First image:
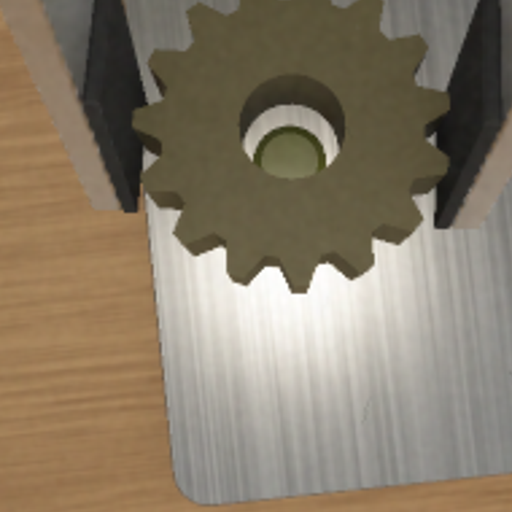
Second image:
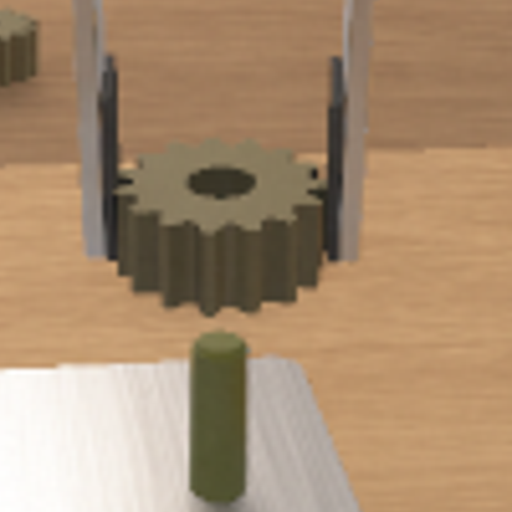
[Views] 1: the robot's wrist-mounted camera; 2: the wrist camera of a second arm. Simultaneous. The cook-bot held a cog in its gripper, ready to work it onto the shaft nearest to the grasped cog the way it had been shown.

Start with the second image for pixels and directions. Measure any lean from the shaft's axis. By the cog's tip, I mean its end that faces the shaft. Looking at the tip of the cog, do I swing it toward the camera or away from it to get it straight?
Toward
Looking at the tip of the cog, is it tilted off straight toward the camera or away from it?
Away
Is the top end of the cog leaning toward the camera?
Yes
